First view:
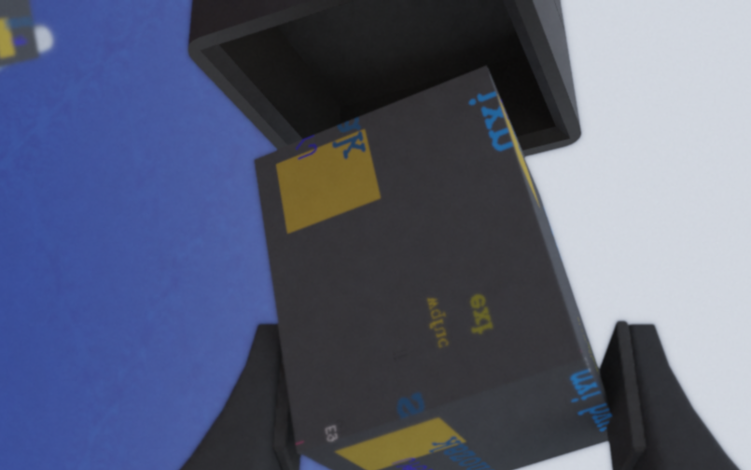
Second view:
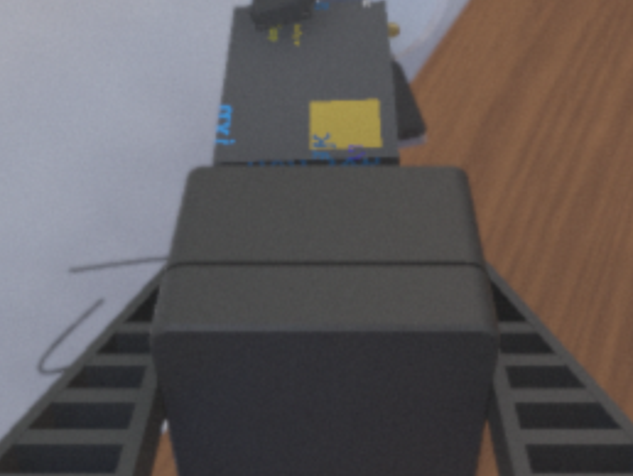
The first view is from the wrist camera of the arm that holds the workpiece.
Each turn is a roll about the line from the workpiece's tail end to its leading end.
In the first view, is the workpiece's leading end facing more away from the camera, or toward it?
away
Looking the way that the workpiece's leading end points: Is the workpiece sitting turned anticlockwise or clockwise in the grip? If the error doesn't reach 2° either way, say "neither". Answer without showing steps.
anticlockwise
